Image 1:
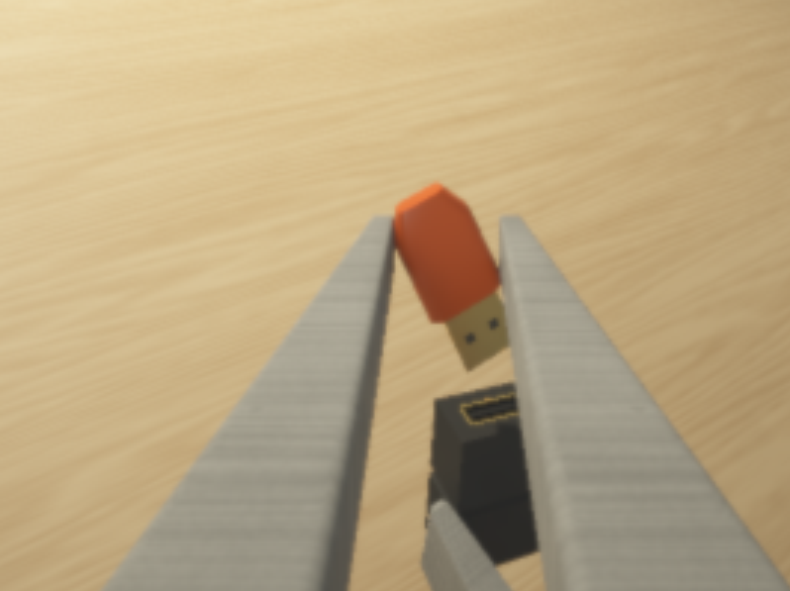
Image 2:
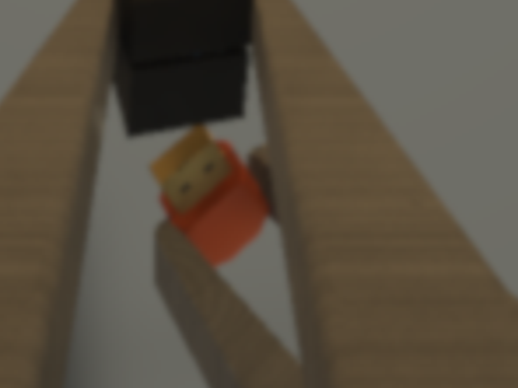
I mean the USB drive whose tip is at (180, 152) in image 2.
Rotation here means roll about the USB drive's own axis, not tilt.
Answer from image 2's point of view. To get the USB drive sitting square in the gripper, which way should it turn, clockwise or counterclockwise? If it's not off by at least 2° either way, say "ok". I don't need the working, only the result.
counterclockwise

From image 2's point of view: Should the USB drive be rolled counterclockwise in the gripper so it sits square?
yes

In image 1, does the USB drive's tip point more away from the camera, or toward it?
away

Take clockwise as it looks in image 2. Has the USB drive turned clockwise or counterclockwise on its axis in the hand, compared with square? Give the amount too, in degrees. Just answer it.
clockwise, 12.1°
